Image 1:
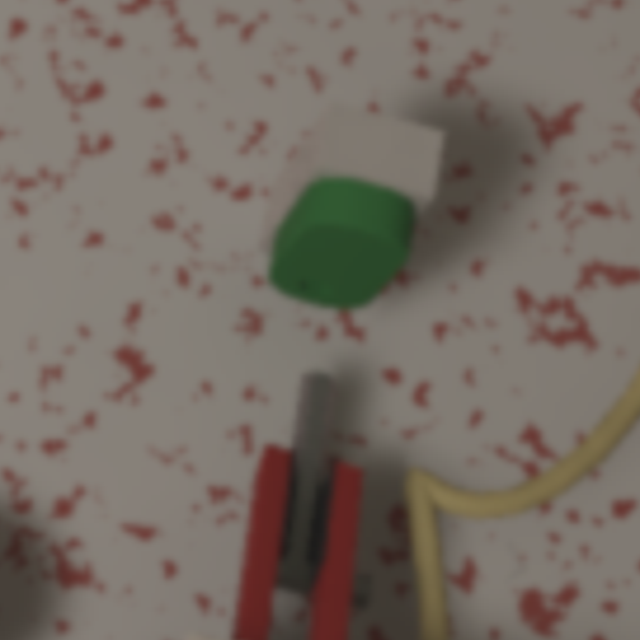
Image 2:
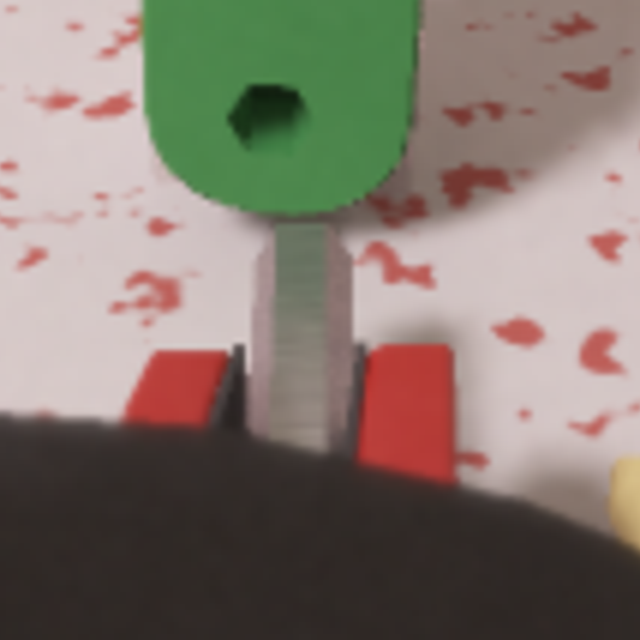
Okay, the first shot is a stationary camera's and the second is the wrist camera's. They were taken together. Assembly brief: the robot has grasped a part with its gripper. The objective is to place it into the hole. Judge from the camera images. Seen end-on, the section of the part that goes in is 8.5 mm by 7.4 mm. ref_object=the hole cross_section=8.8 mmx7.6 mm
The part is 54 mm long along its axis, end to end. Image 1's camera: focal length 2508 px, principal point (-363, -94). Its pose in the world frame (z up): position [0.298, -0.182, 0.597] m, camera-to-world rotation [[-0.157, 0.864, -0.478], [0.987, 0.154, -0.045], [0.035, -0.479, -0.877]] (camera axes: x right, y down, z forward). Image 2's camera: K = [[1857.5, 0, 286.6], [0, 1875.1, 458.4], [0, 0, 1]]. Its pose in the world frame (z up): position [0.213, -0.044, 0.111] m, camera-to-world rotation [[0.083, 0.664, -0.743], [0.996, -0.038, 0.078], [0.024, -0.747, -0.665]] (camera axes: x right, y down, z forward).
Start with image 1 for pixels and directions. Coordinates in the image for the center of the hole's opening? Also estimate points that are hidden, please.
(316, 288)
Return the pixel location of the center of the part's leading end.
(319, 376)
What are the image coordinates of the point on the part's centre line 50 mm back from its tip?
(292, 576)
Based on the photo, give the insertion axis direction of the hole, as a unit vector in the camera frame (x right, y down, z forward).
[0.29, -0.83, 0.47]
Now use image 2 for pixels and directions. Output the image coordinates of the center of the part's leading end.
(304, 255)
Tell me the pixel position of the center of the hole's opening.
(271, 120)
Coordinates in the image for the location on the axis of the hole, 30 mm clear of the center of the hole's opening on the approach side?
(249, 310)
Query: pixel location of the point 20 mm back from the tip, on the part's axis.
(301, 403)
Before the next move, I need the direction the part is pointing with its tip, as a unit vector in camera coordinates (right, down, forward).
[0.02, -0.66, 0.75]
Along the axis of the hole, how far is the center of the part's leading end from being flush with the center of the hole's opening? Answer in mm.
22.6 mm
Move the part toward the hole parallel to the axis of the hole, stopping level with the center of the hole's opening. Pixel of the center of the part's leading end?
(315, 117)
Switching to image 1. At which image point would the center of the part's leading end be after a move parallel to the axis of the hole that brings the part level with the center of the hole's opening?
(334, 292)
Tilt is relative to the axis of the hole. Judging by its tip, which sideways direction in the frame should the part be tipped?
Right
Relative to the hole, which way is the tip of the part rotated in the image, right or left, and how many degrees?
Left, 2 degrees
